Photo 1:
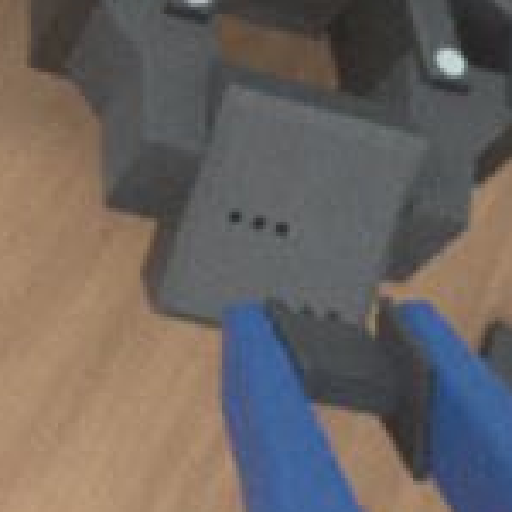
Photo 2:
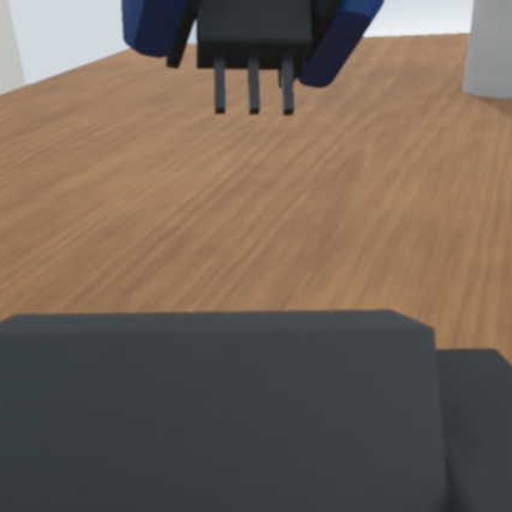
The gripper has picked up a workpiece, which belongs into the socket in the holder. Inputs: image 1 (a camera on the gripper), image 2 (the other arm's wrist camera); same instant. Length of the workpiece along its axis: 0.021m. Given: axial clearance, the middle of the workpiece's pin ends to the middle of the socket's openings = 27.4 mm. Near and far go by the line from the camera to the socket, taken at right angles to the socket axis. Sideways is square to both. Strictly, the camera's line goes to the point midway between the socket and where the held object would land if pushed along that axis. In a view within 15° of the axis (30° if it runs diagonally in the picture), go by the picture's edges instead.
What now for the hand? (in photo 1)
Twist the workpiece 3° clockwise, as seen from its back end. Then guide it straight in.
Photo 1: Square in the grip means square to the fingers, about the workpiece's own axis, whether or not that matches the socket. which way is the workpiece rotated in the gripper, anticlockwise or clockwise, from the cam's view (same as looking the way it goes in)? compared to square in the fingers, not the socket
clockwise
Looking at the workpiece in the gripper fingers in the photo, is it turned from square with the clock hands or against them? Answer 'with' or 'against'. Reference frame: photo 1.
with
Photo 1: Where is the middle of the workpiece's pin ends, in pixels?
[304, 309]
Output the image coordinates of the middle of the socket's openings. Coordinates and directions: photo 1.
[259, 224]
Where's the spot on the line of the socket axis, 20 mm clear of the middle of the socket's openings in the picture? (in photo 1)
[291, 284]
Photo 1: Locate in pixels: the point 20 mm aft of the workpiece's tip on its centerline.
[348, 389]
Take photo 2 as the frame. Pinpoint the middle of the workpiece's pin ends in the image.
[254, 111]
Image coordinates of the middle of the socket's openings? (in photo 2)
[261, 371]
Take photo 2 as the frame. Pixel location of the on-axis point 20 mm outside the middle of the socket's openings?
[255, 178]
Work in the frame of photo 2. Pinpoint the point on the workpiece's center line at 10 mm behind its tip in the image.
[251, 26]
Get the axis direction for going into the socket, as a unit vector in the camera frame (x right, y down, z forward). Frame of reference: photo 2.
[0.01, 0.98, -0.19]
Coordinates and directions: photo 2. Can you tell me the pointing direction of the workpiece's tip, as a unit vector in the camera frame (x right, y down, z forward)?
[0.01, 0.98, -0.19]
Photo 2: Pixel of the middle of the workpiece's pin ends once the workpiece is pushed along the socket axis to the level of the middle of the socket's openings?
[262, 371]
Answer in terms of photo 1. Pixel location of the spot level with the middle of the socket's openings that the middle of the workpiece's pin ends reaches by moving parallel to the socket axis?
[258, 223]
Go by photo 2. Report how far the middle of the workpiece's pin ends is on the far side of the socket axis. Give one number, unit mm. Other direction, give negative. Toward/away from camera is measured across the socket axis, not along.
-0.1
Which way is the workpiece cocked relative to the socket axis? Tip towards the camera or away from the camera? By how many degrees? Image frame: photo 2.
0°
